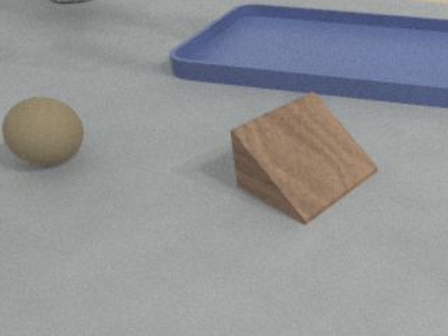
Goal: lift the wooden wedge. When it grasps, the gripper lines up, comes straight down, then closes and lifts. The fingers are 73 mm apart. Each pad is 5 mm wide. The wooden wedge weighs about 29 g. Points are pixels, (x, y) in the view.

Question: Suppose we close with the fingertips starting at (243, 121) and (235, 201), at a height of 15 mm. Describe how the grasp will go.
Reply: It slips out as the fingers close.
